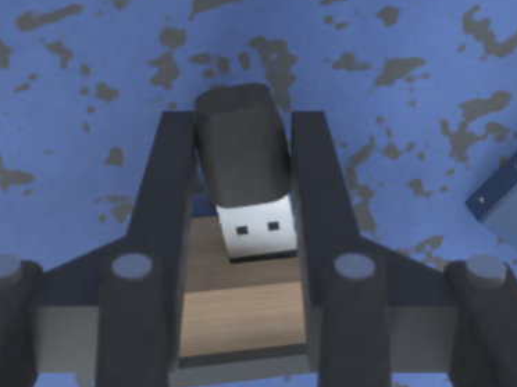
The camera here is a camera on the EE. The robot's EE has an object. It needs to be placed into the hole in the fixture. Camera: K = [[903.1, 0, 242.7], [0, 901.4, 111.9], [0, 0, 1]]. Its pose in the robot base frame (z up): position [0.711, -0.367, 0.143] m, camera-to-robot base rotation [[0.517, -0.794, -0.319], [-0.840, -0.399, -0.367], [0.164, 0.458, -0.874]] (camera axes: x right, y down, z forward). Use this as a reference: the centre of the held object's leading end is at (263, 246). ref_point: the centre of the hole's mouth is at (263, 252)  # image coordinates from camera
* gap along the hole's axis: 1.2 mm
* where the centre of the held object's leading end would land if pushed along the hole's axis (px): (263, 252)
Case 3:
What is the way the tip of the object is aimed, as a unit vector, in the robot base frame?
[-0.75, -0.67, -0.01]
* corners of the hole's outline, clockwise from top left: (225, 247), (295, 240), (301, 257), (229, 264)
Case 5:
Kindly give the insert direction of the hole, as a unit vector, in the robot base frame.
[-0.85, -0.52, 0.00]
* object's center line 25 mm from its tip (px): (237, 123)
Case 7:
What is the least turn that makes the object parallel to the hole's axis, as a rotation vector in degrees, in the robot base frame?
[0, 1, -10]
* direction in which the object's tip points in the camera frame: [0.17, 0.85, 0.49]
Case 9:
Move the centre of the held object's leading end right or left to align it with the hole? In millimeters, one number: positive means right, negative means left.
0.0
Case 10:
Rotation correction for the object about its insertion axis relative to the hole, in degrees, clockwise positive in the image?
-9
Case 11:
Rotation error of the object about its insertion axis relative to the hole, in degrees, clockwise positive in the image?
+9
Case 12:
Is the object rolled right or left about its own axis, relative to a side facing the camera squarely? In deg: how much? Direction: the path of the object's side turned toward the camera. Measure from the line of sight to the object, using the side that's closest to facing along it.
left, 6°
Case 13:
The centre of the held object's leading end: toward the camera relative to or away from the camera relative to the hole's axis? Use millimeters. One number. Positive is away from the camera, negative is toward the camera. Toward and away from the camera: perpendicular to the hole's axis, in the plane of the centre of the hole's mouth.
0.0
